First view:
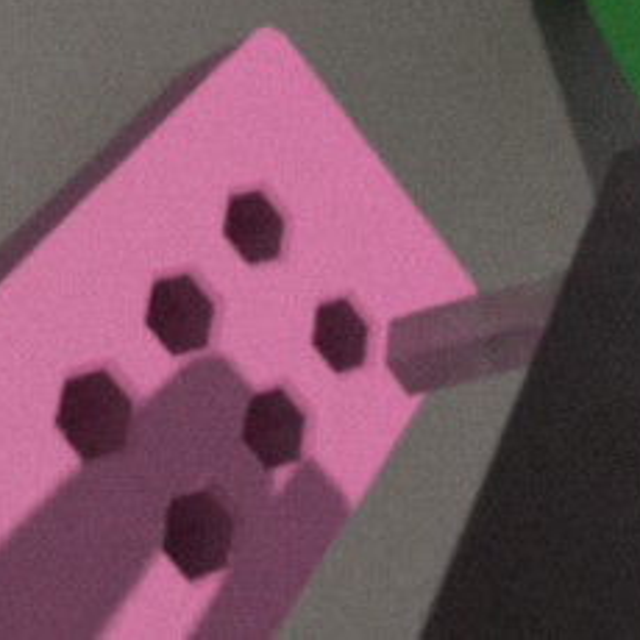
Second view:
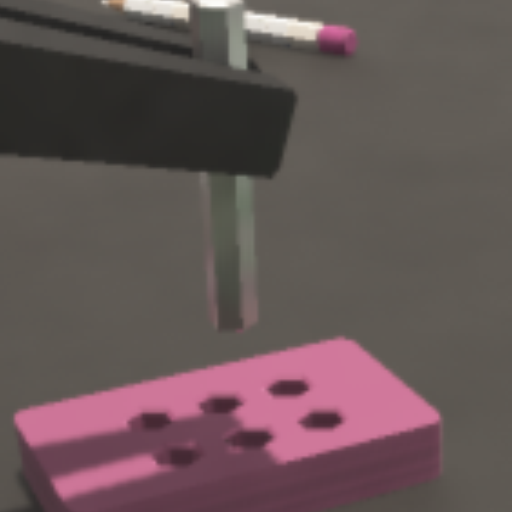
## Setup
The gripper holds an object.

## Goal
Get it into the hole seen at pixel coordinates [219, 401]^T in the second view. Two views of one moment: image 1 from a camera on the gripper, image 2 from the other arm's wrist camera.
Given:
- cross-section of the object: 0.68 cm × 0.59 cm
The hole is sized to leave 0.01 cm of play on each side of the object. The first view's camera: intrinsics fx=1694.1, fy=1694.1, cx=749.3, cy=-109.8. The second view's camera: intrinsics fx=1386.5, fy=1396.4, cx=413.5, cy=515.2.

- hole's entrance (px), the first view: (185, 312)
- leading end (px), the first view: (408, 354)
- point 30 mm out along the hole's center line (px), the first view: (461, 197)
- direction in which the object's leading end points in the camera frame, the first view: [-0.84, 0.32, 0.43]
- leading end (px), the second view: (233, 323)
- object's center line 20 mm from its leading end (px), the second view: (226, 185)
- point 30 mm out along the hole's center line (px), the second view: (200, 208)
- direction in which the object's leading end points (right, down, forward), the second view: [-0.03, 0.82, 0.58]
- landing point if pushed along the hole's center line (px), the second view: (243, 429)
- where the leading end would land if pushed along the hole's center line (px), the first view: (261, 407)
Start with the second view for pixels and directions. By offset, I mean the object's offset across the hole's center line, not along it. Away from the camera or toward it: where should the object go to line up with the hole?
Away from it
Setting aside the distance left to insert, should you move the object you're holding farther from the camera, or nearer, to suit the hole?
Farther
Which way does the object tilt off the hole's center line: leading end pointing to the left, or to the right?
left
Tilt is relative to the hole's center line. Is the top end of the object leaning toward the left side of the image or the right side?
Right side
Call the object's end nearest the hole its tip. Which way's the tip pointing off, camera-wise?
Away from the camera.
